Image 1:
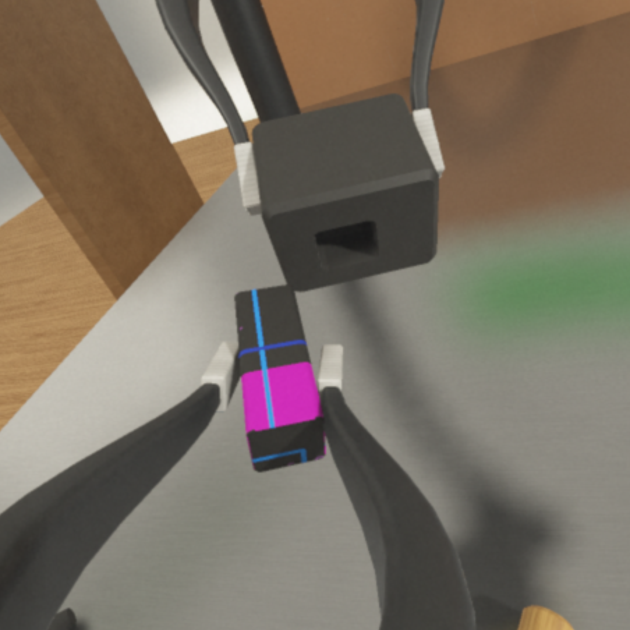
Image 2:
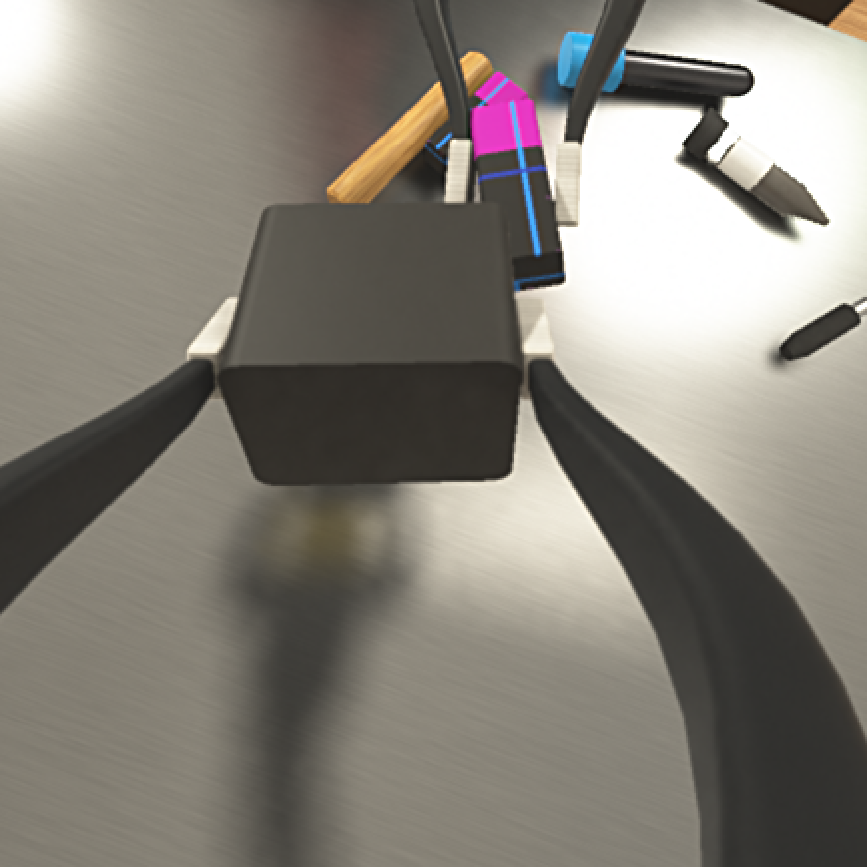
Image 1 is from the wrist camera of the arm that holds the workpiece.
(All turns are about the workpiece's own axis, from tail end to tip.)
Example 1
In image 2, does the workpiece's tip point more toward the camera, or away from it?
toward
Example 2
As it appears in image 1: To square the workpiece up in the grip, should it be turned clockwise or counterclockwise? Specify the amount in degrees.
clockwise, 2 deg
